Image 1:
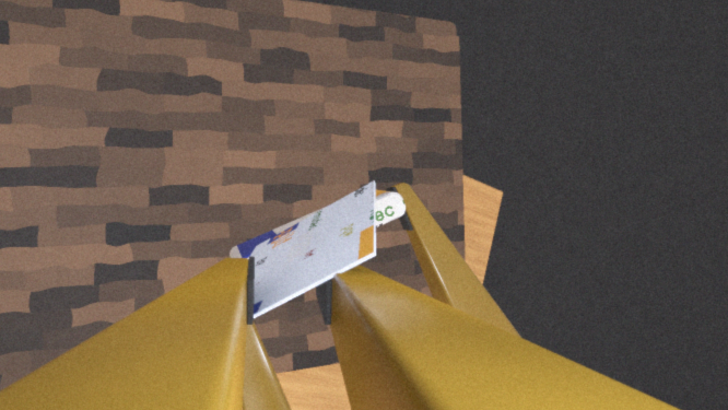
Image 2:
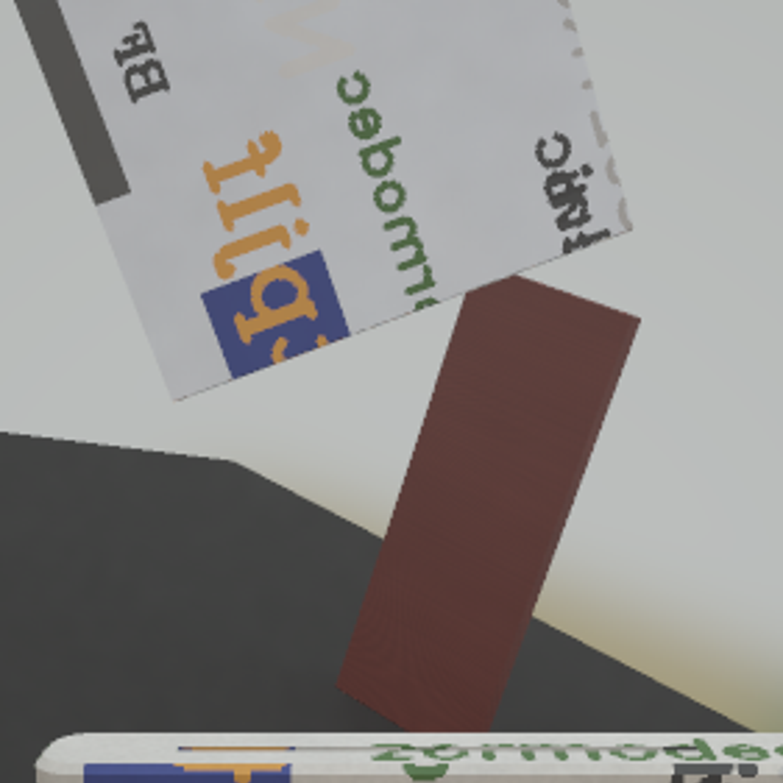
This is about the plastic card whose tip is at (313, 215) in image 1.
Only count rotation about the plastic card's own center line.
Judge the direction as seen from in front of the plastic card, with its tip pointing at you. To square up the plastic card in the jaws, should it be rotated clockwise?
no
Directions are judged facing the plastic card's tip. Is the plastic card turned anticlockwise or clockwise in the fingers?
clockwise
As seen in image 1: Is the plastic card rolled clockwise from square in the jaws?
no
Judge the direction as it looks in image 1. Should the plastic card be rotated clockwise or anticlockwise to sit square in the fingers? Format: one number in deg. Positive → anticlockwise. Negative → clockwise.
-33
